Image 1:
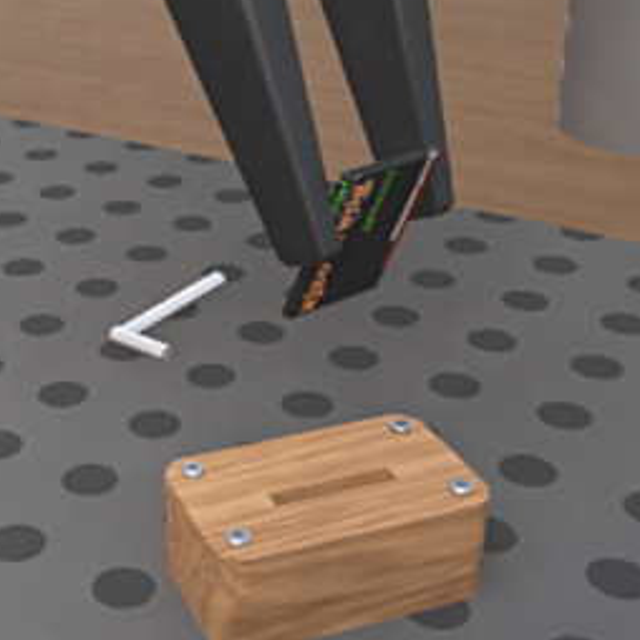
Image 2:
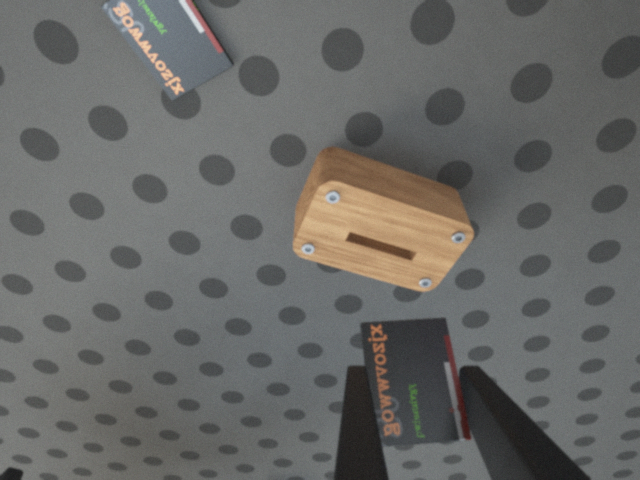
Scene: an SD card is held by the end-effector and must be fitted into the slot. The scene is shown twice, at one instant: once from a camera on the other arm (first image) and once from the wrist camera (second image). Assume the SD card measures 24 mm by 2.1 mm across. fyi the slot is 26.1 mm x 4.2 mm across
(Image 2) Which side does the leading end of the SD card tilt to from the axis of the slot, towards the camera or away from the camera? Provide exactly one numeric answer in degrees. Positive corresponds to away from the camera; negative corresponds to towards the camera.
-20
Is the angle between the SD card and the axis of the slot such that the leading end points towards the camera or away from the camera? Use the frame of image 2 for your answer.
towards
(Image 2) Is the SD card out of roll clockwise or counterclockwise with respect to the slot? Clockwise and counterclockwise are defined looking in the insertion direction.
counterclockwise
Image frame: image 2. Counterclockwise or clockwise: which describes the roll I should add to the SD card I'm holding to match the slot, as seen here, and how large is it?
Clockwise, 21°.
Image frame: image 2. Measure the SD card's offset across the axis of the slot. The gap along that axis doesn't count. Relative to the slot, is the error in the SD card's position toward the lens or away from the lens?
Toward the lens
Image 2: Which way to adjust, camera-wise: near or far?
Far.
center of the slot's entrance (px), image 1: (332, 486)
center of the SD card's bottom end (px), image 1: (329, 300)
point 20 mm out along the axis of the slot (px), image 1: (337, 399)
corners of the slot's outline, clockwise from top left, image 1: (266, 494), (387, 467), (398, 478), (276, 506)
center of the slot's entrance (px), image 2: (381, 246)
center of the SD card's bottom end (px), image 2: (402, 321)
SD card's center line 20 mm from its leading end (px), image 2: (414, 393)
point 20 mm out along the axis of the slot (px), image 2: (387, 287)
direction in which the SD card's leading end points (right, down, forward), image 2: [-0.07, -0.86, 0.51]
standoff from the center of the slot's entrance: 38 mm
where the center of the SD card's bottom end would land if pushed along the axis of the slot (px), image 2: (388, 235)
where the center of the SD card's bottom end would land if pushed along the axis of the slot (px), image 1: (320, 472)
